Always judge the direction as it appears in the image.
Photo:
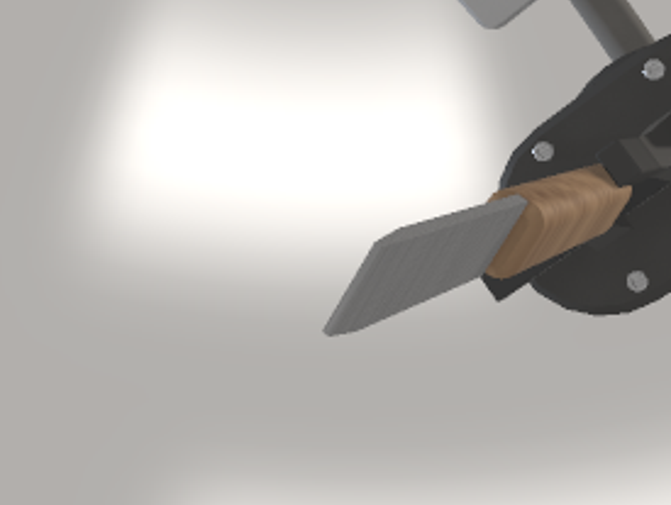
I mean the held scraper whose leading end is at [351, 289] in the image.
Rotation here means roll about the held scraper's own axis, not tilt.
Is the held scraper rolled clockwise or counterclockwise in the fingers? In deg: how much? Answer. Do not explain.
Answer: counterclockwise, 21°
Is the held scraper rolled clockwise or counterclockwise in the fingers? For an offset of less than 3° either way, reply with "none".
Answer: counterclockwise
